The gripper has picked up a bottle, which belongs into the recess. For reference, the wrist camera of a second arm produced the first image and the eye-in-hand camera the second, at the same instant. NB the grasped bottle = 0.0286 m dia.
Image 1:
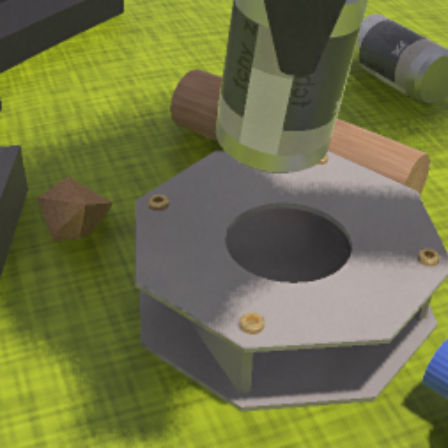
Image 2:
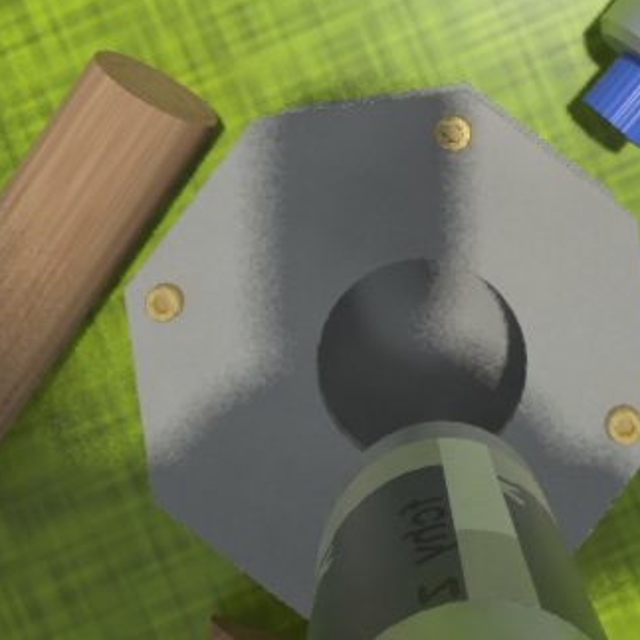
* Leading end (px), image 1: (271, 141)
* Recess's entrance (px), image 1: (288, 240)
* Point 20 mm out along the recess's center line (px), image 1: (294, 182)
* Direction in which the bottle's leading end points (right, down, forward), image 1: [-0.14, 0.60, 0.78]
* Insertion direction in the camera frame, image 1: [-0.05, 0.70, 0.71]
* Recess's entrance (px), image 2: (421, 364)
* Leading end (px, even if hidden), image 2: (435, 532)
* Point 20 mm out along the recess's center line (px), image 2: (413, 420)
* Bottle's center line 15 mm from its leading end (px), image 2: (445, 604)
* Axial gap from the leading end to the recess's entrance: 35 mm
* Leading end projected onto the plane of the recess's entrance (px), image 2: (444, 405)
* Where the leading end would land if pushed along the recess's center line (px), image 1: (264, 248)
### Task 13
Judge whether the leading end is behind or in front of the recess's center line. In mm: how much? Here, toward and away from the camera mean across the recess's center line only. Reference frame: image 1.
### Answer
4 mm in front
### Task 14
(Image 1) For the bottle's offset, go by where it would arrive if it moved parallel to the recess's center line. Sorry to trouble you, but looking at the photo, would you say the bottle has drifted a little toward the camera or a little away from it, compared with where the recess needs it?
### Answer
toward
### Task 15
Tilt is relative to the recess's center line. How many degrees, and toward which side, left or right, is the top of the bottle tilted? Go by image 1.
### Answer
6 degrees, right
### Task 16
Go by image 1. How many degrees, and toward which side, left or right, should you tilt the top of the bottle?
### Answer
6 degrees, left
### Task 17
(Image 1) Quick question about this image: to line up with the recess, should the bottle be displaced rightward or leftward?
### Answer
It should be displaced rightward.
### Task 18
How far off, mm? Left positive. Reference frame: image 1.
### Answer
7 mm
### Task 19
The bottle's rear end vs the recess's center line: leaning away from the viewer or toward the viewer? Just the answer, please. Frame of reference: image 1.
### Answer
Toward
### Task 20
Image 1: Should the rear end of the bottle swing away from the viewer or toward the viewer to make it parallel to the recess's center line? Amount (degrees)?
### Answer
7 degrees away
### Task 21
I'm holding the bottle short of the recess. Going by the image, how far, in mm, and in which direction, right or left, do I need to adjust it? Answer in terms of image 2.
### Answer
5 mm, left
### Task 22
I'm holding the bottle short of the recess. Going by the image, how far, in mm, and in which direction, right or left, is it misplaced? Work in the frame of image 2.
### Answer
5 mm, right
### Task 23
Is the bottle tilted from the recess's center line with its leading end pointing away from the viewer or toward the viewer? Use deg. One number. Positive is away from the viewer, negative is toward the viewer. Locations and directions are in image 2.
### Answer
6
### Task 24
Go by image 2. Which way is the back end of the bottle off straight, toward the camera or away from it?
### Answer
Toward the camera, by 6°.
